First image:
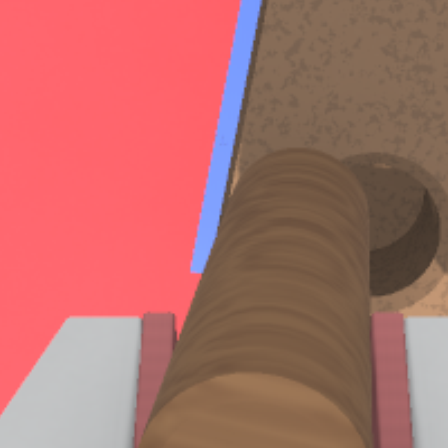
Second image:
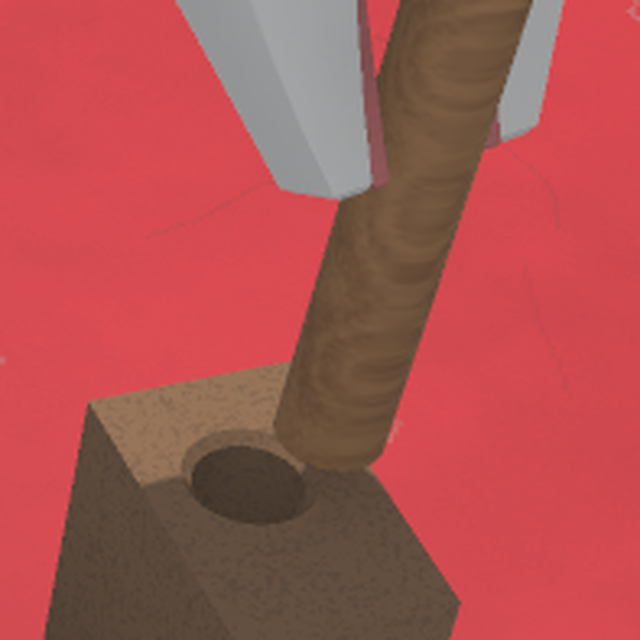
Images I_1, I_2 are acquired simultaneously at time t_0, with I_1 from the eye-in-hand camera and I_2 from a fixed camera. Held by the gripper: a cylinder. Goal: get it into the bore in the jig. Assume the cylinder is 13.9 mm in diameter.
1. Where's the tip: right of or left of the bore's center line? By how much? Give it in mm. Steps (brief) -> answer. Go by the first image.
Tip at [298, 214], bore at [373, 235]
Gap along the axis ≈ 5.5 mm
Pushed straight in, it lands at [297, 201]
Its miss has a component of 75.7 px left
Scale that way ≈ 9.73 px/mm
Offset = 75.7 / 9.73 = 7.8 mm
Answer: Left, 7.8 mm
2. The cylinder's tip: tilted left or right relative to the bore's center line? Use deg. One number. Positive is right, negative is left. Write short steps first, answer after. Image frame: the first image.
Tip at [298, 214]
50 mm back along its center line: [269, 387]
If it were straight, that would be at [310, 393]
The difference has a component of 41.6 px left
At about 14.74 px/mm, that's 41.6 / 14.74 = 2.8 mm
Its rear end leans asin(2.8 / 50) = 3° that way, so its tip points right
Answer: 3
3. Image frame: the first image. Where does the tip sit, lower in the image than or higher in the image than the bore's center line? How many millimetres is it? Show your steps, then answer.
Tip at [298, 214], bore at [373, 235]
Gap along the axis ≈ 5.5 mm
Pushed straight in, it lands at [297, 201]
Its miss has a component of 34.0 px up in the image
Scale that way ≈ 9.47 px/mm
Offset = 34.0 / 9.47 = 3.6 mm
Answer: Higher, 3.6 mm
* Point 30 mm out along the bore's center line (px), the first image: [395, 326]
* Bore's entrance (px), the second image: [250, 476]
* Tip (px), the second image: [326, 440]
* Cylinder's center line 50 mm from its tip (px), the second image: [434, 101]
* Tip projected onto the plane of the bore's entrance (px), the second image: [318, 474]
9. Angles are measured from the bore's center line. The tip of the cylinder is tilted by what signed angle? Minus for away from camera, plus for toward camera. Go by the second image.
+2°
